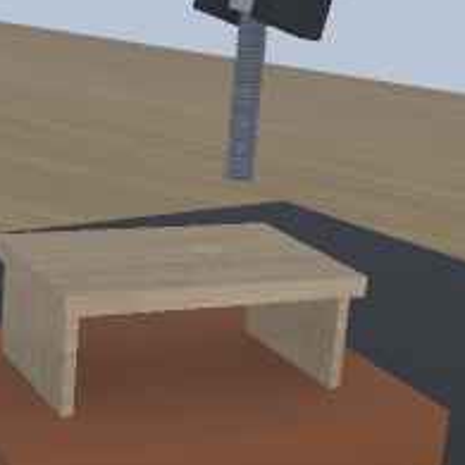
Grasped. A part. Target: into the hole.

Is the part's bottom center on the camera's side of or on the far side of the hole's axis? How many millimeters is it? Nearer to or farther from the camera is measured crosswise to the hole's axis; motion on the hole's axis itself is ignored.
Hard to tell from this view: probably between 0.0 mm and 11.0 mm to the far side. A closer look or another angle would help.
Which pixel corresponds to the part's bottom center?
(238, 180)
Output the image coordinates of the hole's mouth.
(210, 252)
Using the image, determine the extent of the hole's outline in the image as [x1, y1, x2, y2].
[193, 247, 227, 257]
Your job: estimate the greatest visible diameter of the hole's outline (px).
35 px
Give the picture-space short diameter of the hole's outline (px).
9 px
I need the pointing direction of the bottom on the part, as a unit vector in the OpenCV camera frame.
[-0.07, 0.96, 0.26]
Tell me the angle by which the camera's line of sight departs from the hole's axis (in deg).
75 degrees
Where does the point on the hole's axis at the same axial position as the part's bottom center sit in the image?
(216, 183)
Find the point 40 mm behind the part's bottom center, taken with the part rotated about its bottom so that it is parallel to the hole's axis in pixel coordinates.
(253, 22)
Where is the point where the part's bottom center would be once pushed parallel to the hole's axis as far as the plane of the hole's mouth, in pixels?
(232, 248)
